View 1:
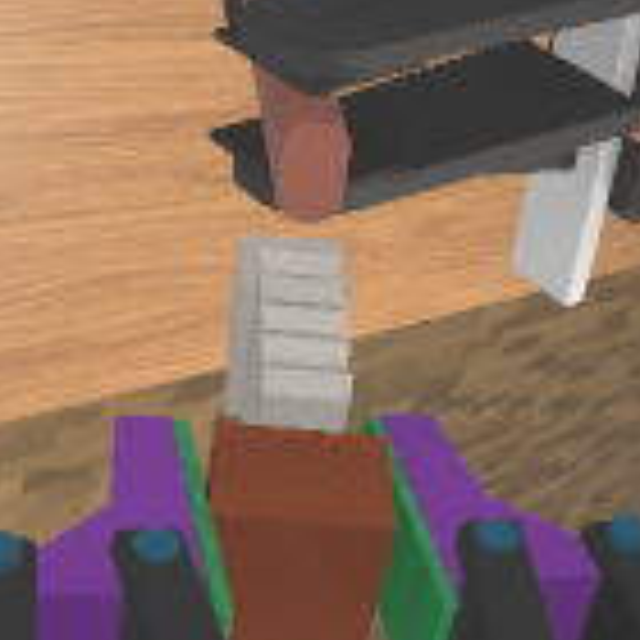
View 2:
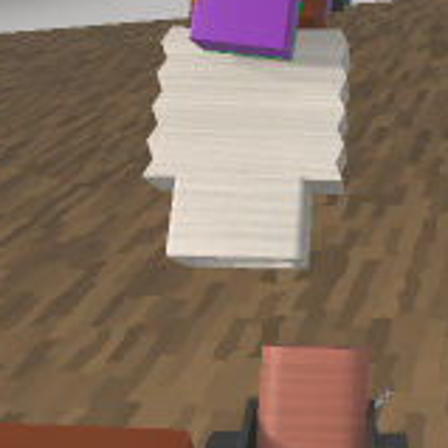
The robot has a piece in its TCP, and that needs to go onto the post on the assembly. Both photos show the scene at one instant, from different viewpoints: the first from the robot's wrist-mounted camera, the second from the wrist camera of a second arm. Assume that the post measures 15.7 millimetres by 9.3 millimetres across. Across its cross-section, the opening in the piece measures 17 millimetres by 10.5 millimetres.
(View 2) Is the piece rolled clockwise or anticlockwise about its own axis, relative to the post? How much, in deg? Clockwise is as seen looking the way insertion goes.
0 degrees

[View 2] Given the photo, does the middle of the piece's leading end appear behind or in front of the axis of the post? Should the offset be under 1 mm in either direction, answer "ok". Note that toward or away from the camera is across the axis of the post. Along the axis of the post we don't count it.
behind

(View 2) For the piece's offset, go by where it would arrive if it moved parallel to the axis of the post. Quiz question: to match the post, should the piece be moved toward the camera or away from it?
Toward it

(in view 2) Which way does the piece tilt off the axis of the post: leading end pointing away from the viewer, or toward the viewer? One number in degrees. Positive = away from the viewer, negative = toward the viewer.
-4

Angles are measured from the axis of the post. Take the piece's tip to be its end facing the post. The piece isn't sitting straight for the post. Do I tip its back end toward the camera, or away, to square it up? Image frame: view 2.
Toward

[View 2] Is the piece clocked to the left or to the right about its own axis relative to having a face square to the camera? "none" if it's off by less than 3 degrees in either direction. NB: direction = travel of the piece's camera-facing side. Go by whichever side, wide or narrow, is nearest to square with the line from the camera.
left
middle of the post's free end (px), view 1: [313, 174]
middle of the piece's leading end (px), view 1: [284, 301]
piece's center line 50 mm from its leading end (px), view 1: [289, 570]
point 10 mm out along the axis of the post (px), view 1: [321, 211]
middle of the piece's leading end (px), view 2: [240, 263]
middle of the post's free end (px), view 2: [316, 346]
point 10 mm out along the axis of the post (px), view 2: [319, 276]
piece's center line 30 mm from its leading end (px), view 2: [256, 87]
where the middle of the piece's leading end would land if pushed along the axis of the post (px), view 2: [234, 342]
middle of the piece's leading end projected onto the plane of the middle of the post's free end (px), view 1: [276, 253]

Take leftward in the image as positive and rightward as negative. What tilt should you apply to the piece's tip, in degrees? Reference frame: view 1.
4°
